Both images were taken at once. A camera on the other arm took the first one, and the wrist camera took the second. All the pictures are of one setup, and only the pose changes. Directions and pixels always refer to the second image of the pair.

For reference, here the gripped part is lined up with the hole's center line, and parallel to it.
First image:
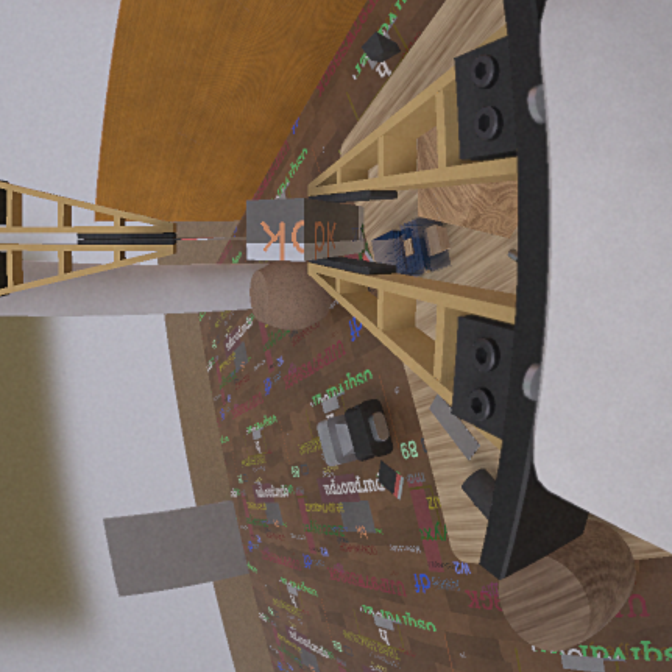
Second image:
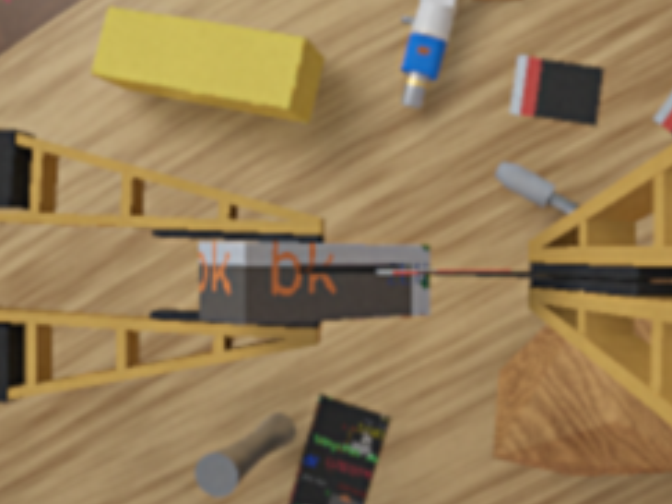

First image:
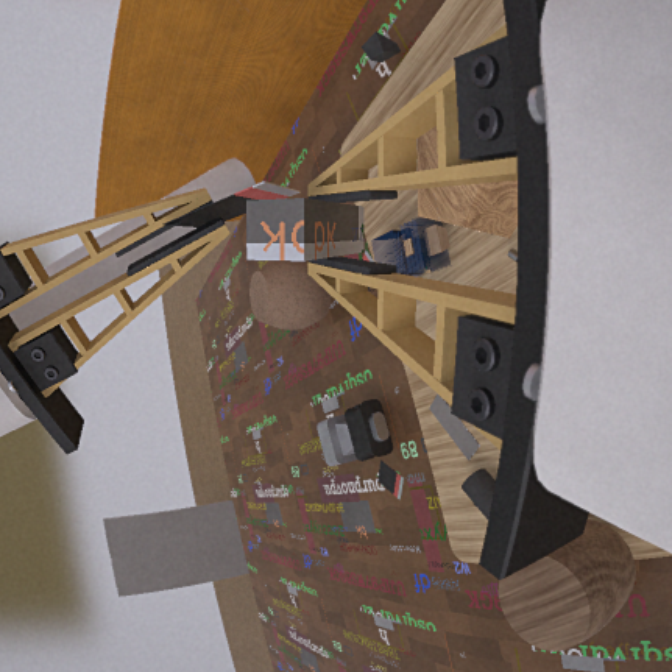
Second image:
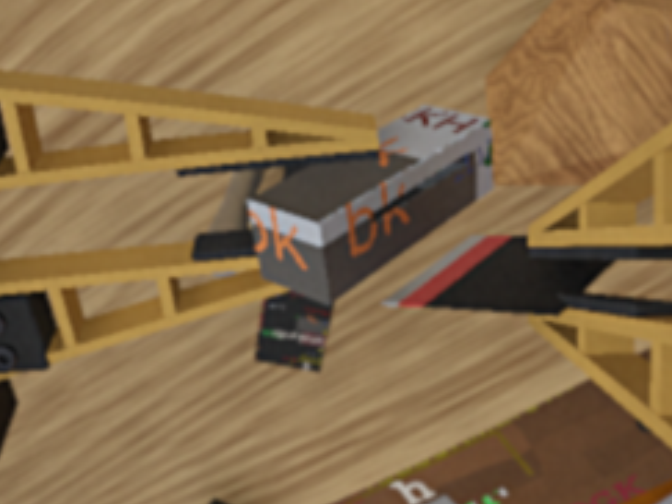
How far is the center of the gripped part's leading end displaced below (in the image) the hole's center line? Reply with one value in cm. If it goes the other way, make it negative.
+1.34
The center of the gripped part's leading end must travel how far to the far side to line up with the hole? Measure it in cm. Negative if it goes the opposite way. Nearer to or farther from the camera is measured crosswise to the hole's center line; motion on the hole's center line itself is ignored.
-0.76
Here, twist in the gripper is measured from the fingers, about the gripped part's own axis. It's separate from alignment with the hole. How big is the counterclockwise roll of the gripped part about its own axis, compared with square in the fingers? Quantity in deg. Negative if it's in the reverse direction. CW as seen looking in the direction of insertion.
+27.6
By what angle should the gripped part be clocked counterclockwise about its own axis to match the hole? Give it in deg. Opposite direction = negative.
-1.7
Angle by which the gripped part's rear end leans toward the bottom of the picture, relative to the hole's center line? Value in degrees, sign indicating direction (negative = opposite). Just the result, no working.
-12.8
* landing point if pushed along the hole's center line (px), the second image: (423, 266)

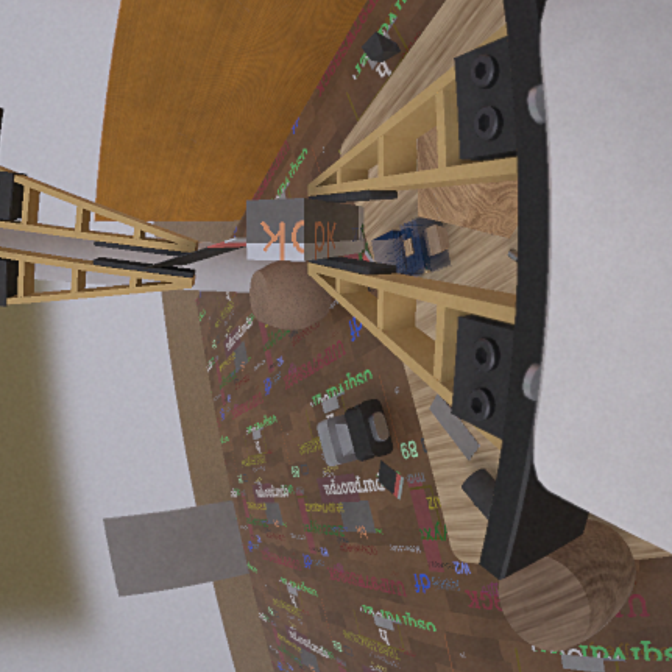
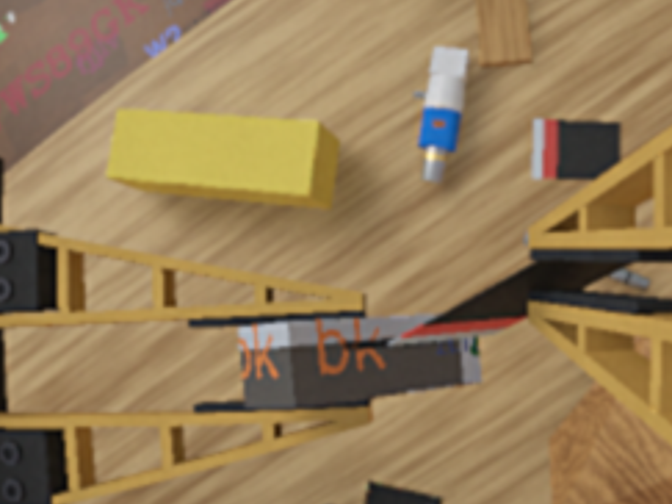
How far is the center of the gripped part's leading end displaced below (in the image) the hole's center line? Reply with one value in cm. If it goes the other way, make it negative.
+0.02
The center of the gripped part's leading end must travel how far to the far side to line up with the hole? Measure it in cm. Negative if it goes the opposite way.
0.00
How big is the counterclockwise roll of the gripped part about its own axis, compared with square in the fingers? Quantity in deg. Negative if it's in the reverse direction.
+1.0
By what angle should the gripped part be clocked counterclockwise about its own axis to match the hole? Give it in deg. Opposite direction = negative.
0.0
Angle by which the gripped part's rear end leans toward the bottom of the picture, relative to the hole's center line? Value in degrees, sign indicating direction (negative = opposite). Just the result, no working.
-15.5
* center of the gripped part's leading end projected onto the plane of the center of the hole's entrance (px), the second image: (399, 342)

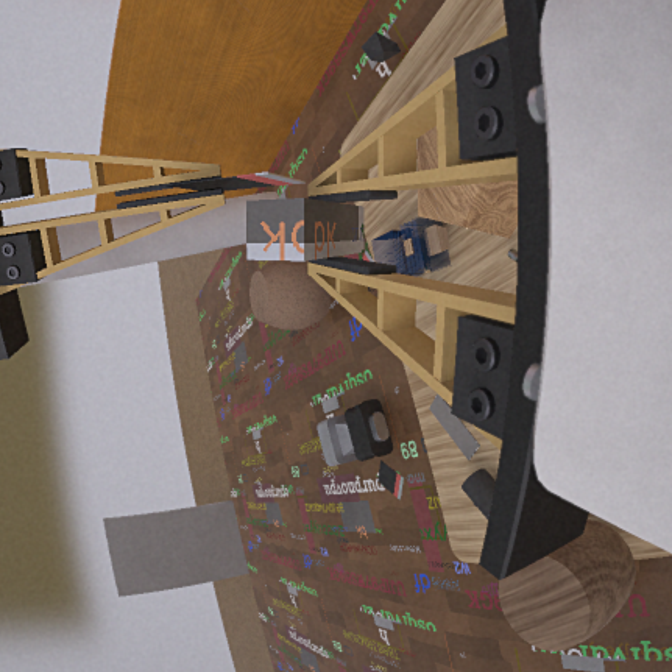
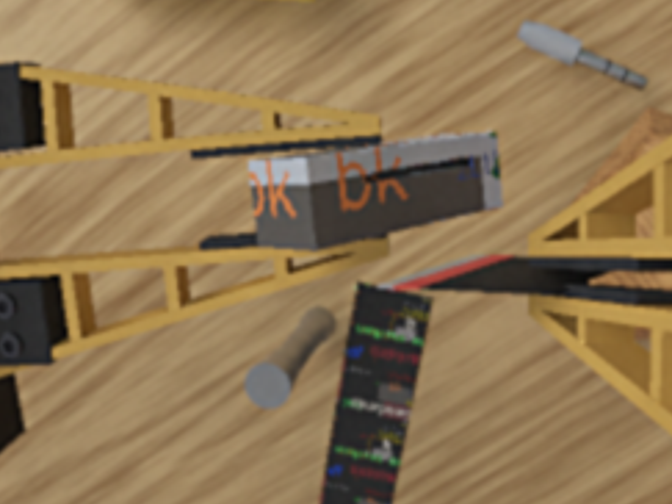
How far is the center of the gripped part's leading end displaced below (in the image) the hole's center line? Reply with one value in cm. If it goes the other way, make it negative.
+1.80
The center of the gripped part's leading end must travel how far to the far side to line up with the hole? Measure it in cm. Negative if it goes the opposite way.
-0.25
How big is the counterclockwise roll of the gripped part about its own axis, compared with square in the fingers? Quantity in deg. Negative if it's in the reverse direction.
+12.1
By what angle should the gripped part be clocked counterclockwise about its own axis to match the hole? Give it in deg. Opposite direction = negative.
-1.0
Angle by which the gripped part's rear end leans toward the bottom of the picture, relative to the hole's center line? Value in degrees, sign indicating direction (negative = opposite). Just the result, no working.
-2.2
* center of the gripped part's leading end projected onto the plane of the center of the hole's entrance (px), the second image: (428, 270)
